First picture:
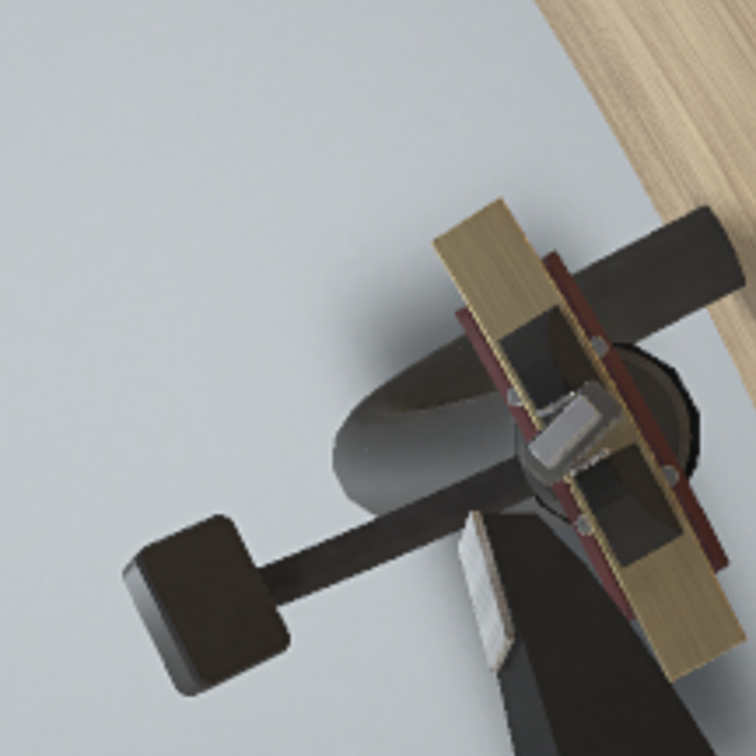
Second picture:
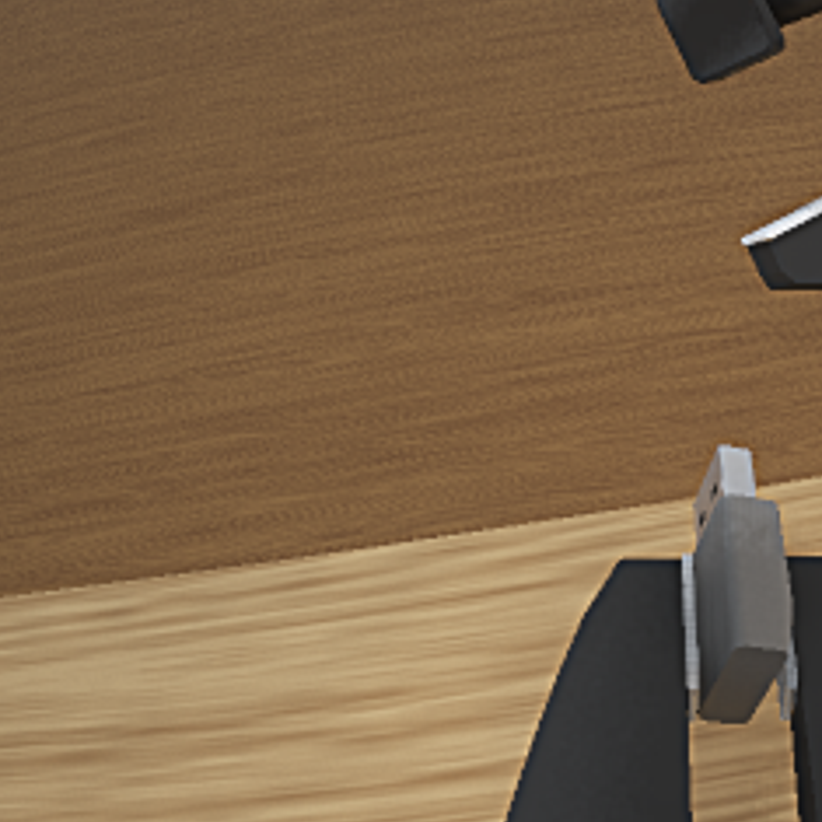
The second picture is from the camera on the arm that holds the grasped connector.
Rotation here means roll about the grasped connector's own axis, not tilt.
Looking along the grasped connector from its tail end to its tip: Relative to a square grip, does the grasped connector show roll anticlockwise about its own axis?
no
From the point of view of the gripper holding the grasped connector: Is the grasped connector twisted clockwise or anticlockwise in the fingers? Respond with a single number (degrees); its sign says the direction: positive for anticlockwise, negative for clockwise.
-15
